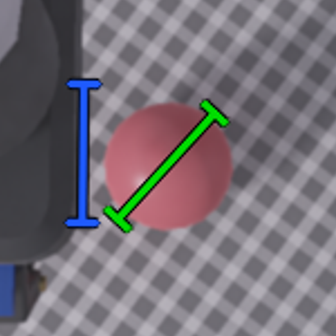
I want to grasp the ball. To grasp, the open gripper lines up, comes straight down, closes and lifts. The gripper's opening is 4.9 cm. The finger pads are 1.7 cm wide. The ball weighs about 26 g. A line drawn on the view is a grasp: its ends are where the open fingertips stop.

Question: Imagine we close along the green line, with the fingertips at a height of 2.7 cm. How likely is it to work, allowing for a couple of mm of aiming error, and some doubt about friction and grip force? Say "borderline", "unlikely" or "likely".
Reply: likely
